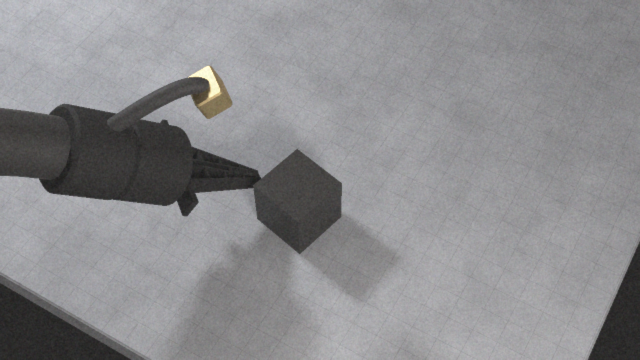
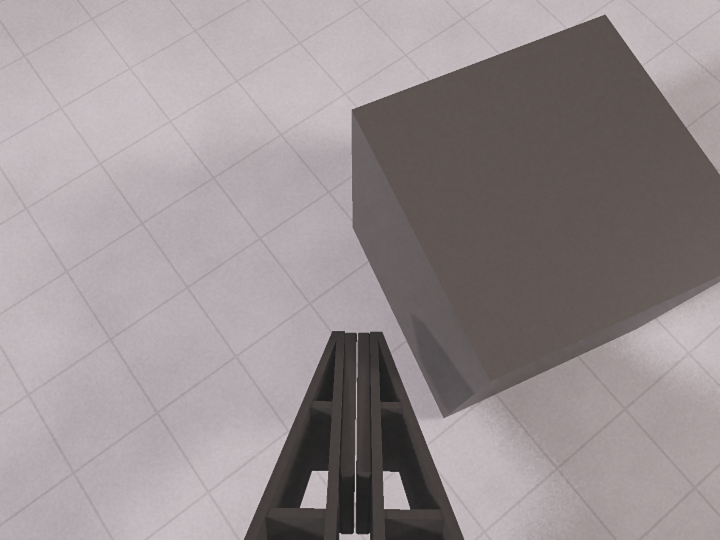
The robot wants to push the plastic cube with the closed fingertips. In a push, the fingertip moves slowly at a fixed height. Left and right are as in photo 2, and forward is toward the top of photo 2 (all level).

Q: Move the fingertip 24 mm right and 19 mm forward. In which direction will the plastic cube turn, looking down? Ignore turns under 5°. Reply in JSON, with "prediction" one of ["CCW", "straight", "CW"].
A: {"prediction": "straight"}
